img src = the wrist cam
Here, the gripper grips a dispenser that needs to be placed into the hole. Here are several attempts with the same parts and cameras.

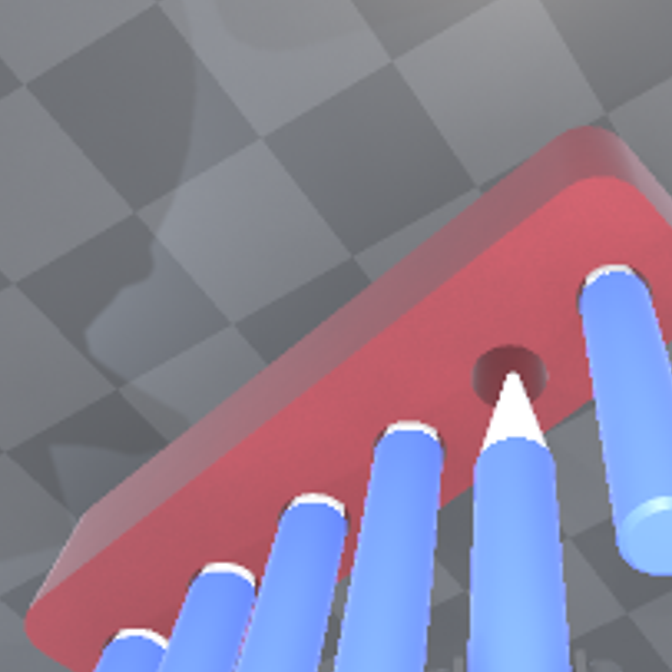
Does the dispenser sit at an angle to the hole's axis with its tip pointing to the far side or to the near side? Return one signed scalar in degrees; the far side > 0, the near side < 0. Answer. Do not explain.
0
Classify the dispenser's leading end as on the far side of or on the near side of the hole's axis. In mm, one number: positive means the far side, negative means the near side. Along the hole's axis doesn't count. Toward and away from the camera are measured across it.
-0.5

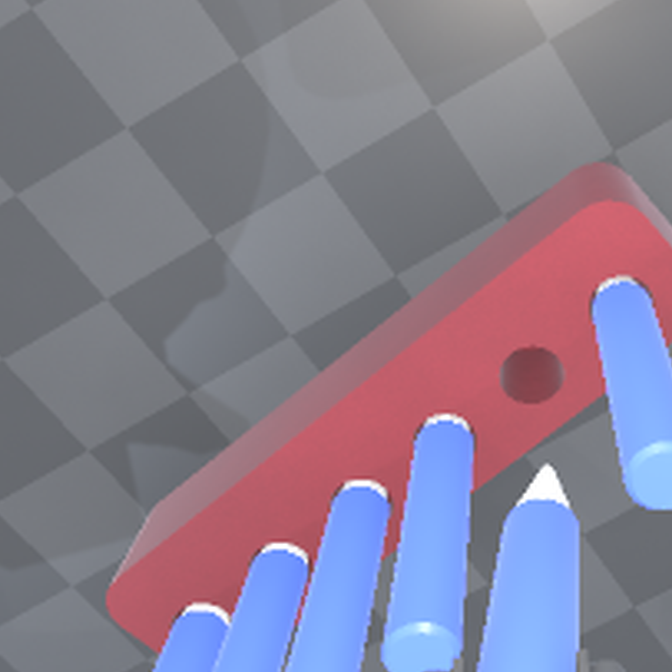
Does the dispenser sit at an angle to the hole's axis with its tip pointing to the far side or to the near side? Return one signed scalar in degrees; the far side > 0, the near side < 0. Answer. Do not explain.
13
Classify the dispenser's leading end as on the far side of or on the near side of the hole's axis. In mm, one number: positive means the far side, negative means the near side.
4.5

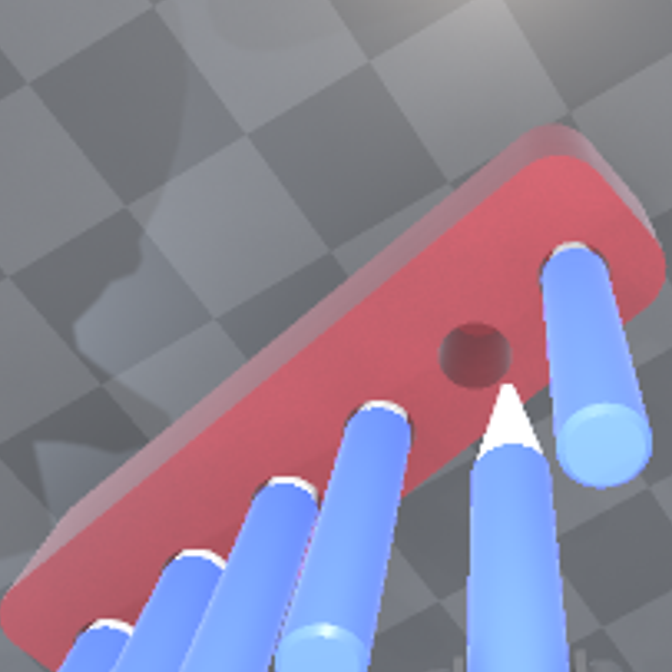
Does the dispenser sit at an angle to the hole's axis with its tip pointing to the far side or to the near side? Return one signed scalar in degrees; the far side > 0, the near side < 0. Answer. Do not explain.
-4
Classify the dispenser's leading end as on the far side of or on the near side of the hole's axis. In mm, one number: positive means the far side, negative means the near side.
1.7

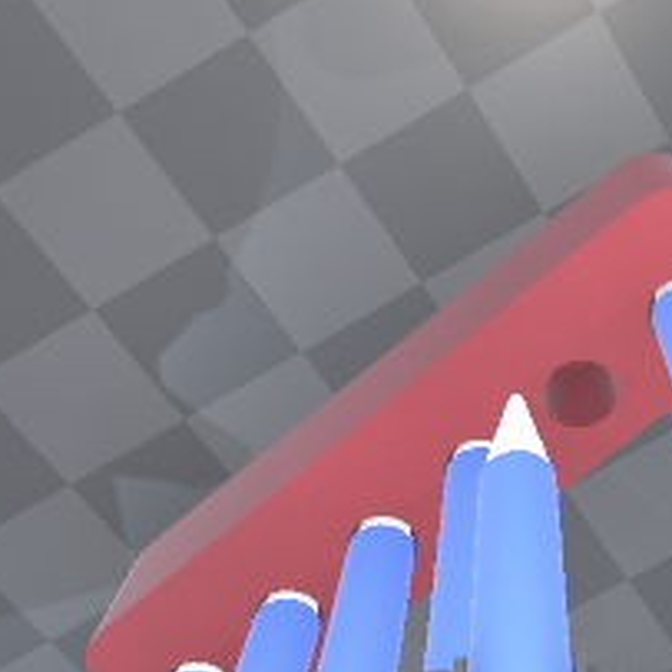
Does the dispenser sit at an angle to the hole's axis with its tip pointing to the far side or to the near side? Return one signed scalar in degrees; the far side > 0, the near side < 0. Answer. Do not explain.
-2

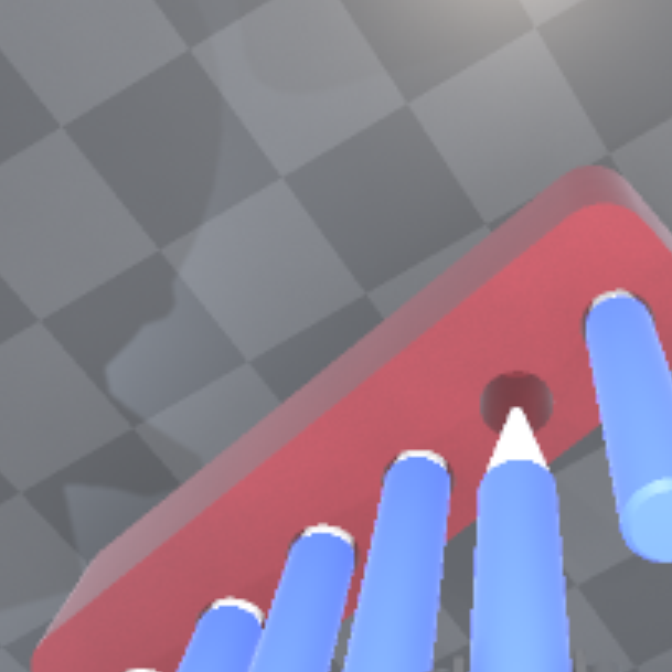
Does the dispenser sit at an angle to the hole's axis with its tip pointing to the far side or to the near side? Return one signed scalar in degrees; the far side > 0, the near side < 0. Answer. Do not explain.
0
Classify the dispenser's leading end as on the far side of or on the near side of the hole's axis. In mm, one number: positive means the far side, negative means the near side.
0.0

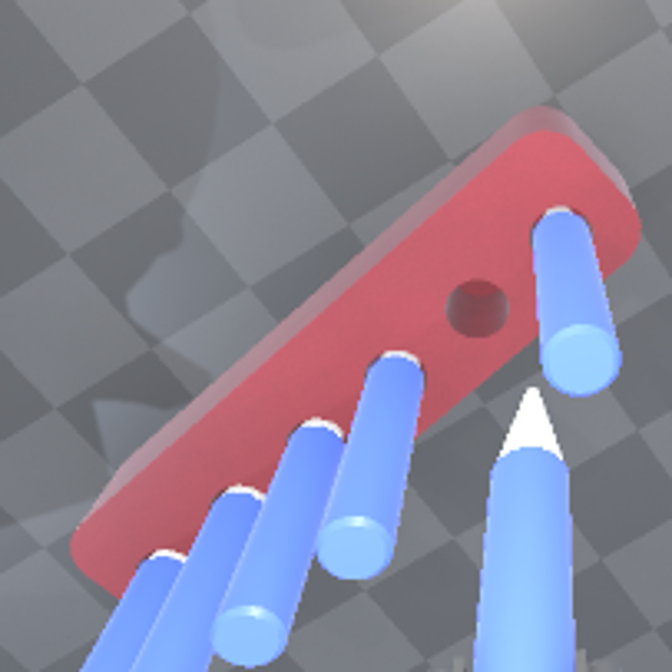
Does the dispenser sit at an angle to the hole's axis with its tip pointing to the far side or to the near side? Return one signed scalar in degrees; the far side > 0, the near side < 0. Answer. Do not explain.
-3
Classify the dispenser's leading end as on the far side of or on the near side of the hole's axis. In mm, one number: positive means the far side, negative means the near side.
0.7
